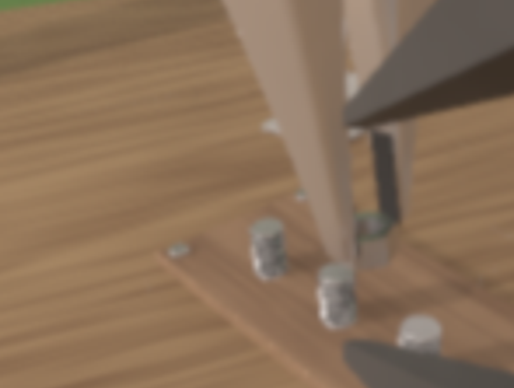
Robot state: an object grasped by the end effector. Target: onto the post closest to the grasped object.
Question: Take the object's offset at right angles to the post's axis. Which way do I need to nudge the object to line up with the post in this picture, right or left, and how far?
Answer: Left, 8 mm

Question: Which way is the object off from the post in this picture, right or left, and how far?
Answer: Right, 8 mm
